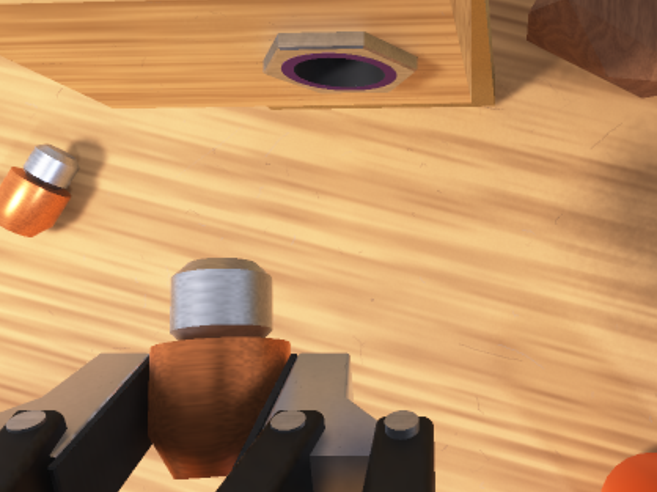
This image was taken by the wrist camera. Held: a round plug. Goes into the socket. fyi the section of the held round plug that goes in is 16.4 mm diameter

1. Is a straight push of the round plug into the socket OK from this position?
No. Tilt the round plug's back end 11 deg away from the viewer, pivoting on its leading end. Shift the round plug 19.8 mm to the right and 1.6 mm away from the viewer. Then slide it straight in.
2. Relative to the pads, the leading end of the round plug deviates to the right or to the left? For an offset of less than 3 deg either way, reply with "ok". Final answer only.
Left
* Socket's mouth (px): (339, 73)
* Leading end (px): (222, 265)
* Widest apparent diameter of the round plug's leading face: 70 px
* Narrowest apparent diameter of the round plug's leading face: 15 px
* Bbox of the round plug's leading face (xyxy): [186, 257, 257, 272]
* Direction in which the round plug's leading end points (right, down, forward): [-0.08, -0.97, 0.22]
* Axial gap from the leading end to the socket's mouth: 36.1 mm
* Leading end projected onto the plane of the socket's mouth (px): (226, 60)
